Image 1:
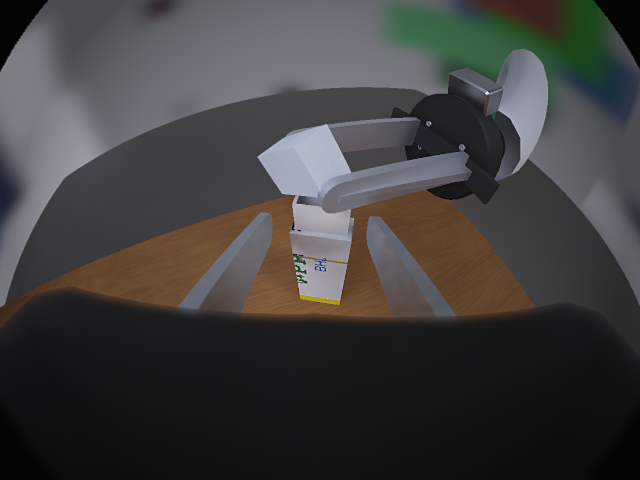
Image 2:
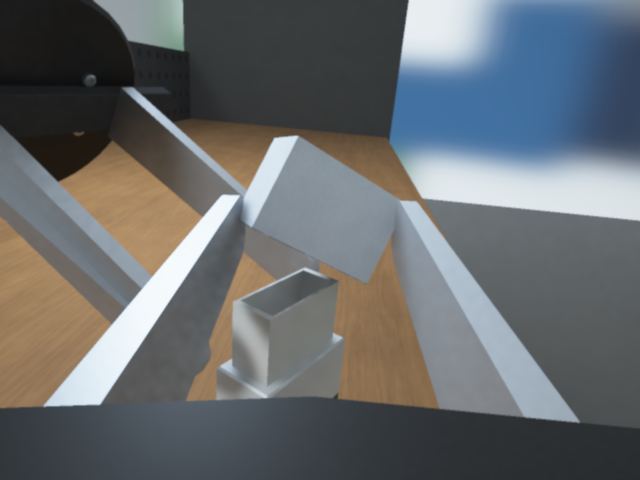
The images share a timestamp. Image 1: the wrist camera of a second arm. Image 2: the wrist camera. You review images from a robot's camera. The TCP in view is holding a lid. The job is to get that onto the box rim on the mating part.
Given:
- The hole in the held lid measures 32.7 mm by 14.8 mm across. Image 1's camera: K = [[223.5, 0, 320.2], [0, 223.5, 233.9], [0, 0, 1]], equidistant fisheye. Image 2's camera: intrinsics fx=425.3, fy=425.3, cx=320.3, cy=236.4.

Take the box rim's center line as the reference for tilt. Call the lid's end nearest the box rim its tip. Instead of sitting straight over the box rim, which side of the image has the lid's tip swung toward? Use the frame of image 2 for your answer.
Left

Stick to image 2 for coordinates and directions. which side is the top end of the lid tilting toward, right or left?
right

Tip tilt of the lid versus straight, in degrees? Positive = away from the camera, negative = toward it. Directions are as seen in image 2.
-20°

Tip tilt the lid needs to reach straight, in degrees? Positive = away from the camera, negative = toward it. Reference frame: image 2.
+20°

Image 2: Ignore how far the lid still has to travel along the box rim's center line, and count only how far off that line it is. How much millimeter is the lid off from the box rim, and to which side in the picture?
2.0 mm to the right

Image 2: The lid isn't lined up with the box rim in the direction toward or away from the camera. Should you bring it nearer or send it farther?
Nearer

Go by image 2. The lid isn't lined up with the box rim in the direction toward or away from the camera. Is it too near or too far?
Too far

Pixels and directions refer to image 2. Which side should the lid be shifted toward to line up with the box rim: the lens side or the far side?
the lens side
